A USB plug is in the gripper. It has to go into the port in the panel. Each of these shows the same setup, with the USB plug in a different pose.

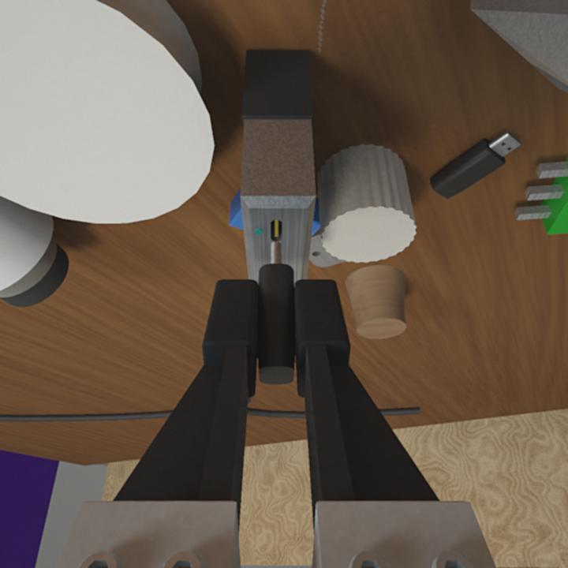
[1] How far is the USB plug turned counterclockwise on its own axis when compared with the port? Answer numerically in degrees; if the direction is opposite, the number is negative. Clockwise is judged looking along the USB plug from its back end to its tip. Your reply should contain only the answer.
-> 0

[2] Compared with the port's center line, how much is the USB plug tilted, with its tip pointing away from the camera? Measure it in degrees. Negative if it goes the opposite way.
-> 0
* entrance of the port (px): [276, 230]

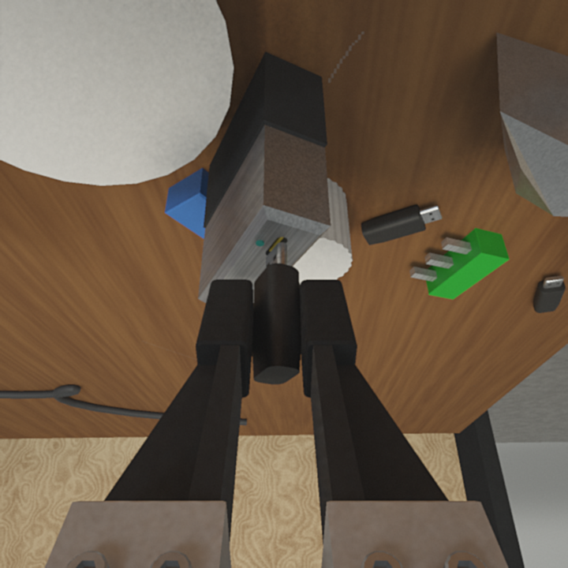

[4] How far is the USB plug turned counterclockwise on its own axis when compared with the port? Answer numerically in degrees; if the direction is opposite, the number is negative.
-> 0

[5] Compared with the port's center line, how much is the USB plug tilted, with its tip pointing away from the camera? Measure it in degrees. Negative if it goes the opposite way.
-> 0
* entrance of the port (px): [276, 247]

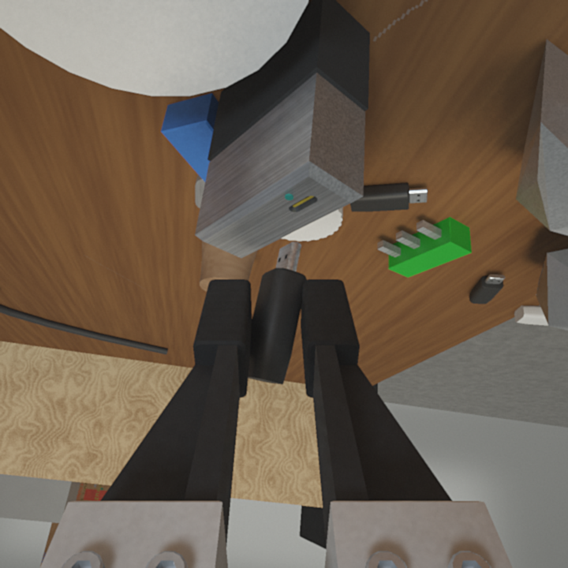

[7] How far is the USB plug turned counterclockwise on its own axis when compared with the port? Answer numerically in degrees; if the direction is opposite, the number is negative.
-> +15

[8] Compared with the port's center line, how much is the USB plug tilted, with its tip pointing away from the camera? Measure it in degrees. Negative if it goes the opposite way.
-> -9
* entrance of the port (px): [302, 204]

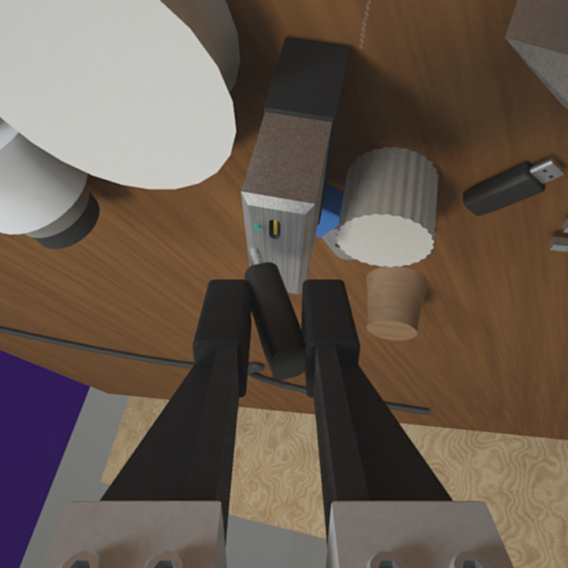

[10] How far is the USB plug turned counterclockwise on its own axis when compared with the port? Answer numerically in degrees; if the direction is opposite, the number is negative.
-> +1

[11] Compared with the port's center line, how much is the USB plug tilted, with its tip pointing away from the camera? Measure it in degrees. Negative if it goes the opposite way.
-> +21
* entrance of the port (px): [274, 229]

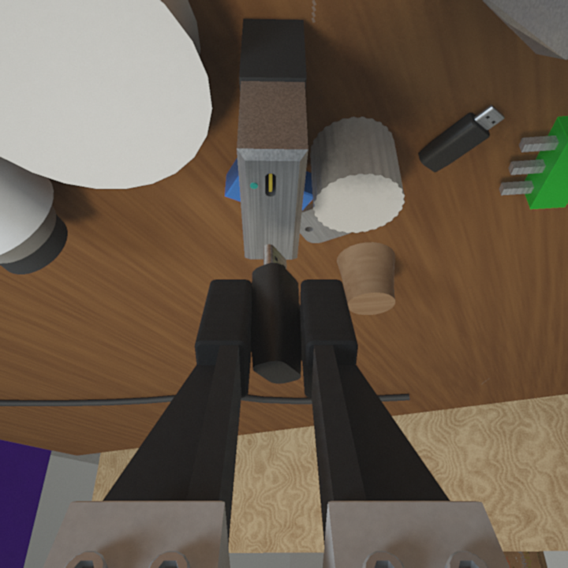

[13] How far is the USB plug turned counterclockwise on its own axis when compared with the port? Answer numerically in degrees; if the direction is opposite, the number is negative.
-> +31

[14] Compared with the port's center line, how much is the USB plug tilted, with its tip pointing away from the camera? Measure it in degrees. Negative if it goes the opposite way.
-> +4
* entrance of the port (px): [270, 185]

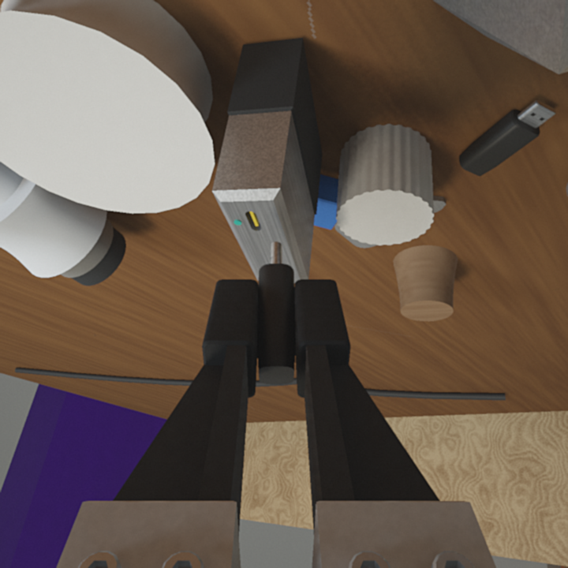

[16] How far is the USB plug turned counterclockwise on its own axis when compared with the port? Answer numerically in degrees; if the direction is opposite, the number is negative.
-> -12

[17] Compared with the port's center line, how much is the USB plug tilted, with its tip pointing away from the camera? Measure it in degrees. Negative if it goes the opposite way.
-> +5
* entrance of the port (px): [253, 221]

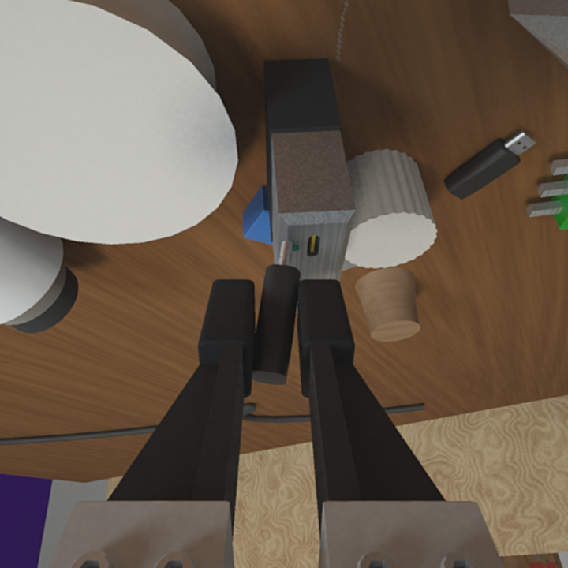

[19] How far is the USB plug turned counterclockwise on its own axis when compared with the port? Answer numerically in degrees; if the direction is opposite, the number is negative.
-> 0

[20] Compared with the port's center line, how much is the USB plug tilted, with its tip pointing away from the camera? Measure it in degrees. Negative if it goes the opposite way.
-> -5
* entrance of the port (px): [313, 246]

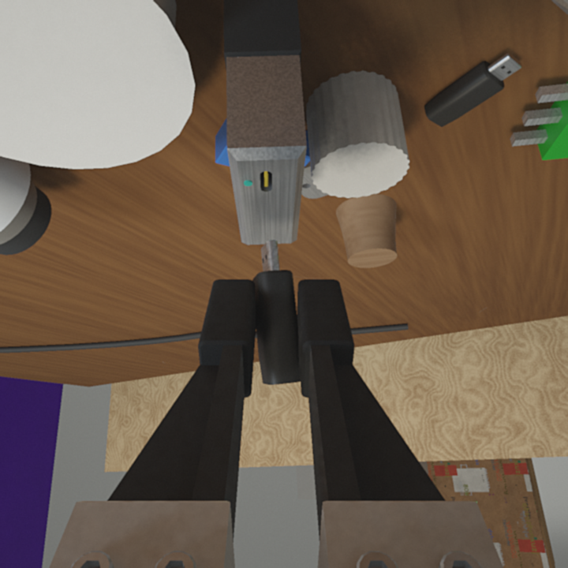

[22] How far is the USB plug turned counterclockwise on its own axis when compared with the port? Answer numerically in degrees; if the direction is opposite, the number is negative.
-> -12

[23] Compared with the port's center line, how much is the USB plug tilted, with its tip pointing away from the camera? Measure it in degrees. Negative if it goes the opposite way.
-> -12
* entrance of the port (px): [266, 181]
